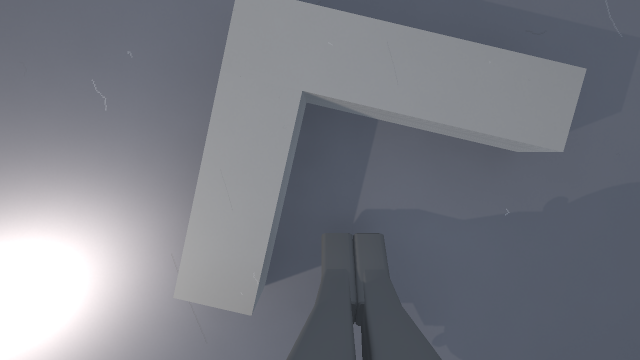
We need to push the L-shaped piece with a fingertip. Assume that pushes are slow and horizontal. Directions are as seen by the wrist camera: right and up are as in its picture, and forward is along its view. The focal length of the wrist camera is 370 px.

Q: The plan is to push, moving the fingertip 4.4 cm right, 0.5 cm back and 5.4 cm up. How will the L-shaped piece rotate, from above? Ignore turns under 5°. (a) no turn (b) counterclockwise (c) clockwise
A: b

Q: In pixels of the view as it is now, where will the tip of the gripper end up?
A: (480, 88)

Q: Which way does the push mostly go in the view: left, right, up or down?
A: up
